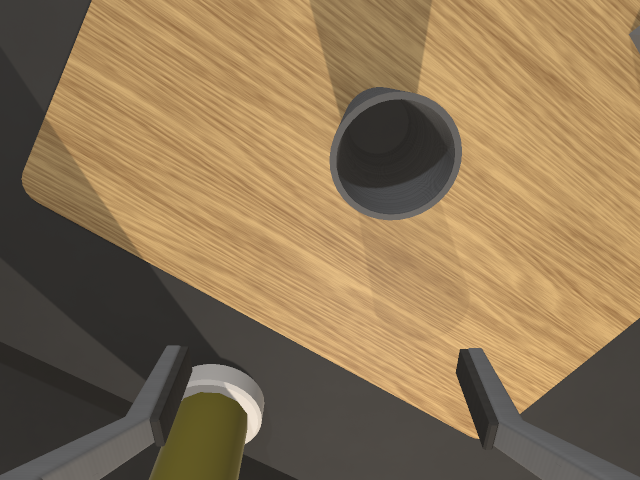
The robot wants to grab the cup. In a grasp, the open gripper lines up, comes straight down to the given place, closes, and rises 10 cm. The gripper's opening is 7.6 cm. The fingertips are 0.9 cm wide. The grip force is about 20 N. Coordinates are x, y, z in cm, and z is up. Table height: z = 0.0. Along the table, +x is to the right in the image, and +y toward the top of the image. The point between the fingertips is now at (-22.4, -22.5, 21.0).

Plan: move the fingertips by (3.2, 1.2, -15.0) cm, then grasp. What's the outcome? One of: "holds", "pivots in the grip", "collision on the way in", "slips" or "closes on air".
holds
